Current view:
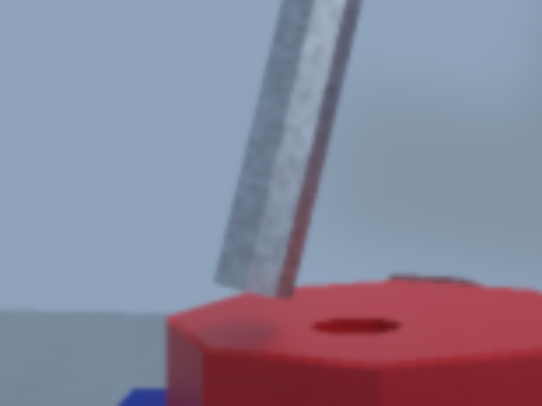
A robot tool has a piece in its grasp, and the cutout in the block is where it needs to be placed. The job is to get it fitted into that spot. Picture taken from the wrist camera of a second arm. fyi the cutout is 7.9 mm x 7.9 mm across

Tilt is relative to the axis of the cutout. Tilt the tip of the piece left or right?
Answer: Right
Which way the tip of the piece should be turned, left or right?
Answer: It should be turned to the right.
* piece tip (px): (252, 290)
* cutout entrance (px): (356, 326)
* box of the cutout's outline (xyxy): [311, 317, 399, 334]
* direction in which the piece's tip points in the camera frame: [-0.22, 0.97, -0.12]
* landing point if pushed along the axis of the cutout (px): (252, 325)
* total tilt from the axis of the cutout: 14.8°
